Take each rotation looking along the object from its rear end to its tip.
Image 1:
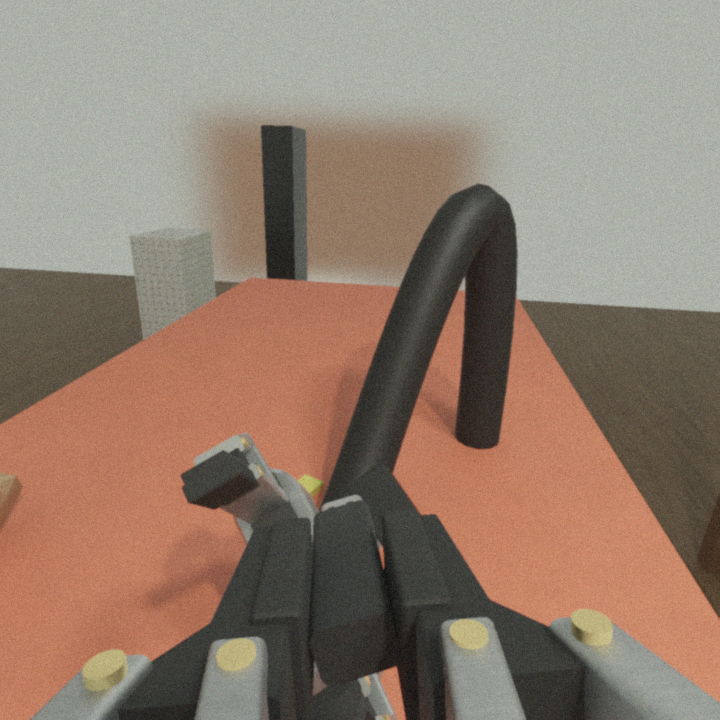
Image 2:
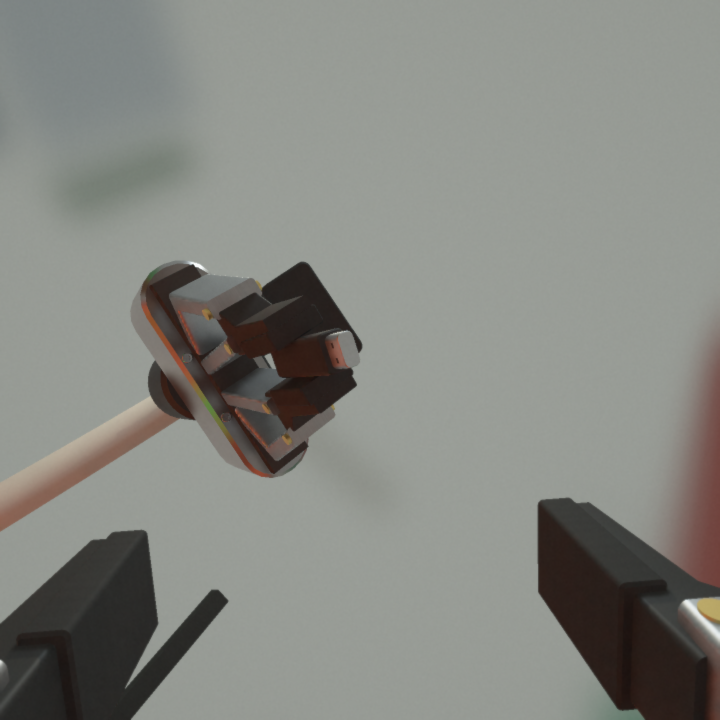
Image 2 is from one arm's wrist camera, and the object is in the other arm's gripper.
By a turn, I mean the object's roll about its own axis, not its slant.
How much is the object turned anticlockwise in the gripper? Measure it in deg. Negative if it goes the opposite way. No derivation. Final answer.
13
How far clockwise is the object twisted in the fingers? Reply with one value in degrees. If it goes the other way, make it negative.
-13
